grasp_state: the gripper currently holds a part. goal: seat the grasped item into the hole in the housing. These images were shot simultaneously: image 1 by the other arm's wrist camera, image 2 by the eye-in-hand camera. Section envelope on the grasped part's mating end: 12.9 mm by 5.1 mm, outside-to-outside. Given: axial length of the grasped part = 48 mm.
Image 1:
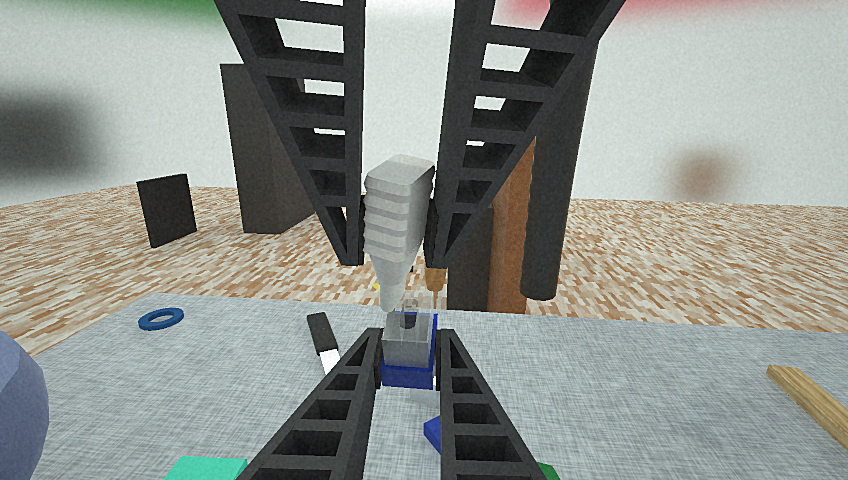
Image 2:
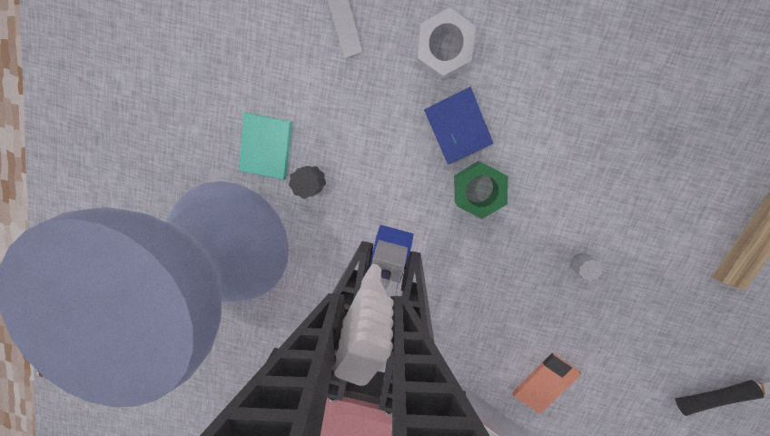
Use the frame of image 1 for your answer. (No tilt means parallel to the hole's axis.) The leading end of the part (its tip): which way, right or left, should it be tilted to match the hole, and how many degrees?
Right, 8°
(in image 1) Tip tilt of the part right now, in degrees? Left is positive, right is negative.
+8°
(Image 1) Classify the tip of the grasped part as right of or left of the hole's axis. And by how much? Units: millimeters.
left, 5.4 mm
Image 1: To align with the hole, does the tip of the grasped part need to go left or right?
right
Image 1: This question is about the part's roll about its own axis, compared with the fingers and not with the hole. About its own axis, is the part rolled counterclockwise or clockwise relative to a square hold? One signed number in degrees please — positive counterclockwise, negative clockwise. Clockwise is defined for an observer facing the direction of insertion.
-27
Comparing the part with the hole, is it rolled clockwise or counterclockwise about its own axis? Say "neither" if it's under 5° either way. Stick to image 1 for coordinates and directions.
clockwise
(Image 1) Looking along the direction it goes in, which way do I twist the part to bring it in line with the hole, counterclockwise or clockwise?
Twist it 16° counterclockwise.
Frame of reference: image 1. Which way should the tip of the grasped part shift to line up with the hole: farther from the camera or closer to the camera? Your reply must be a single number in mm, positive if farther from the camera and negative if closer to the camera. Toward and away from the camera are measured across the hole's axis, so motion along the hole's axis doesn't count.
-4.6
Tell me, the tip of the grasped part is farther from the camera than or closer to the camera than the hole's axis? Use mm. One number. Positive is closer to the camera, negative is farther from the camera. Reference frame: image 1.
-4.6
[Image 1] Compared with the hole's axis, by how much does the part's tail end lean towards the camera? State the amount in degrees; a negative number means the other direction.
-4
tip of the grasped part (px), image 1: (391, 302)
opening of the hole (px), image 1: (409, 313)
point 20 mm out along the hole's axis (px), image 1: (406, 268)
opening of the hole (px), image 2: (383, 279)
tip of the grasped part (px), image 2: (371, 272)
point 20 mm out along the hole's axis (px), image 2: (375, 313)
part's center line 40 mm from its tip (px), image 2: (363, 343)
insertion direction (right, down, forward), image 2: [0.17, -0.54, 0.83]
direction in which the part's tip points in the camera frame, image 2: [0.03, -0.48, 0.88]
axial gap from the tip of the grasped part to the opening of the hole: 1.1 mm
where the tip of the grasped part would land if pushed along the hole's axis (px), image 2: (372, 271)
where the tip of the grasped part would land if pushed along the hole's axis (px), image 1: (392, 304)
